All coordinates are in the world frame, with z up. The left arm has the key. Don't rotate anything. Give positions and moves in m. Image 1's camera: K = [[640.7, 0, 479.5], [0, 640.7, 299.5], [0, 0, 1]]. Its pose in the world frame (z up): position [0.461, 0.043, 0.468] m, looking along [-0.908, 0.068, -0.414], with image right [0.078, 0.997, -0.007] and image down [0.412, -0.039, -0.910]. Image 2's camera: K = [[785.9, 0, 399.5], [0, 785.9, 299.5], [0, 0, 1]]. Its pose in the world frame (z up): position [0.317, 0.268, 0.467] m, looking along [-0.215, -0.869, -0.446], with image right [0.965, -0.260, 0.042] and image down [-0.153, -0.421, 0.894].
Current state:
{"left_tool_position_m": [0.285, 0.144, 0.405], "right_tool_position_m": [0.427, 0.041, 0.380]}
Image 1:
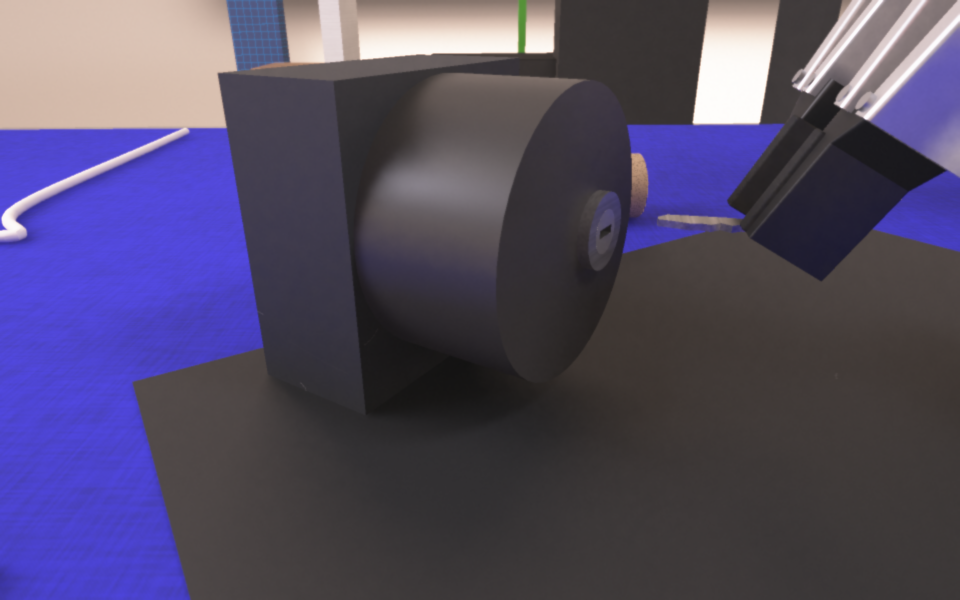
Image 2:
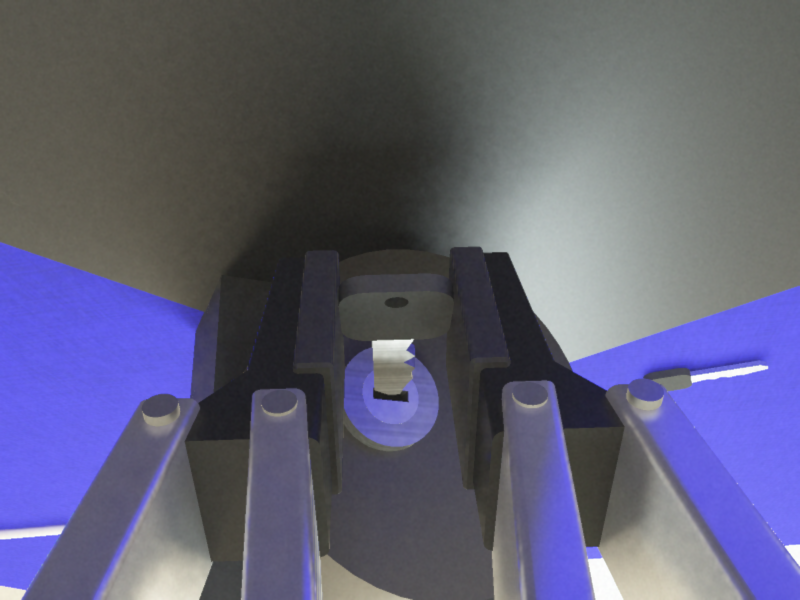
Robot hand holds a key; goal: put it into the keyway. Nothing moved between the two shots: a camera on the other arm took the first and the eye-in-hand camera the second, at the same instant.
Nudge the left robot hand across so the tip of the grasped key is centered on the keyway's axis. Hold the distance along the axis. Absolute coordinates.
[0.289, 0.141, 0.401]
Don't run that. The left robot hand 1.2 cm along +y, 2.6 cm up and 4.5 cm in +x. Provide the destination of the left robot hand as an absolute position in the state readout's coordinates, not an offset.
[0.330, 0.156, 0.431]
